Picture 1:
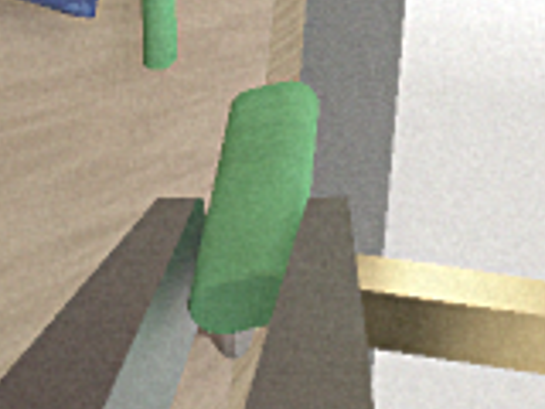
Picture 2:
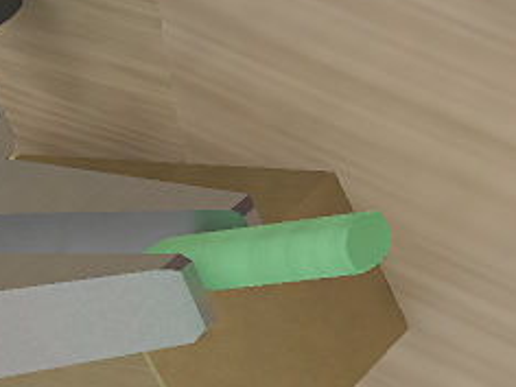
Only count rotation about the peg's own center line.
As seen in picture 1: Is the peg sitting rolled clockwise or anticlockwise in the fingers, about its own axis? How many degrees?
anticlockwise, 11°
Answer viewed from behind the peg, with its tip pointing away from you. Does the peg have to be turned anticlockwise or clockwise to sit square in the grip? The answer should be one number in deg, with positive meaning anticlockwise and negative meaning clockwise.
-11
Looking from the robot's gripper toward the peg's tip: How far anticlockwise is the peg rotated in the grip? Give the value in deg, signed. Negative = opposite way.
11
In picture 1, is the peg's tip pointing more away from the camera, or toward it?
away
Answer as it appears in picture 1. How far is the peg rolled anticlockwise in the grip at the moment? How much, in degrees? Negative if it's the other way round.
11
